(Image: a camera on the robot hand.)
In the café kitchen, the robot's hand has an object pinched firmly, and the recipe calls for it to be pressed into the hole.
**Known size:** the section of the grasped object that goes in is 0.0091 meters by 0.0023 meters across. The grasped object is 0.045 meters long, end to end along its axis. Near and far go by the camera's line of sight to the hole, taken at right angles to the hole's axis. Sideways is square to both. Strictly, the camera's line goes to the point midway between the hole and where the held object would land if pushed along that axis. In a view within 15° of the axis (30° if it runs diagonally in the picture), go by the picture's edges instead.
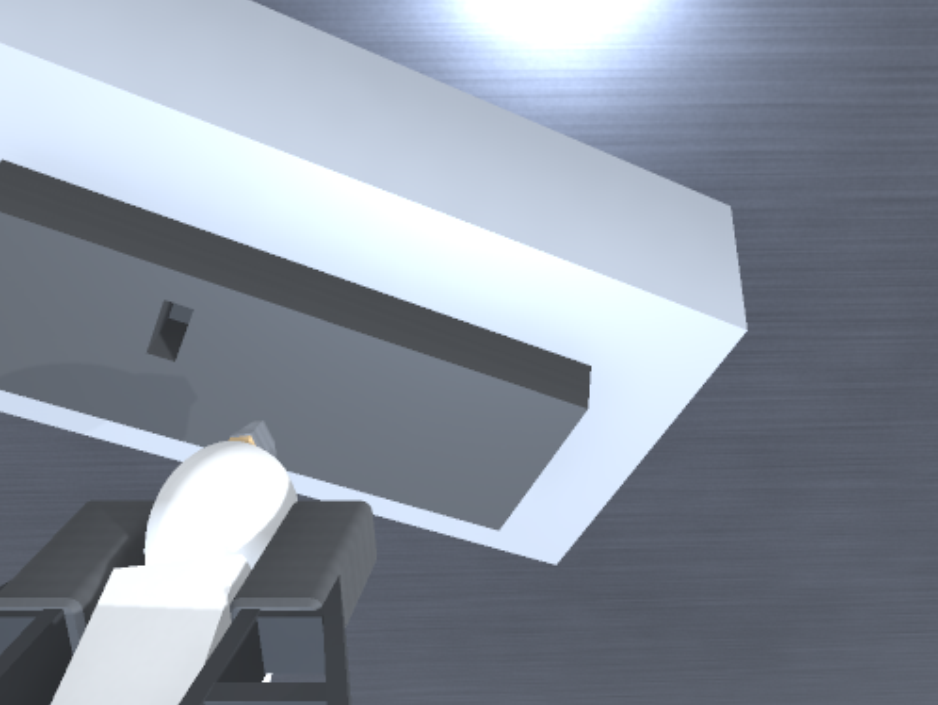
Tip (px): [264, 431]
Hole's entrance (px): [169, 331]
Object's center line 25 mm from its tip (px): [182, 655]
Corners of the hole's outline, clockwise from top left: [163, 299], [193, 309], [175, 361], [146, 353]
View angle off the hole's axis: 52 deg
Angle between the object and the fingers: 20 deg
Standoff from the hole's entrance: 10.8 mm
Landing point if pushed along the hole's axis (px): [295, 361]
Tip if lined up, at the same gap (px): [125, 401]
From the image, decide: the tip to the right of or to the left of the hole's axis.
Right
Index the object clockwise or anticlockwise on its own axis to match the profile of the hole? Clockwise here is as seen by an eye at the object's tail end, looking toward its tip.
Clockwise
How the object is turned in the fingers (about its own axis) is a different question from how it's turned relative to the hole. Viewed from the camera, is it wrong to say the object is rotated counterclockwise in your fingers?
No
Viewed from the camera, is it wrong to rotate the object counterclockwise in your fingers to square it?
Yes
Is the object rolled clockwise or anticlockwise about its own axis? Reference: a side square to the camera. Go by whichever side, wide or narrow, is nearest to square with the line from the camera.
Anticlockwise
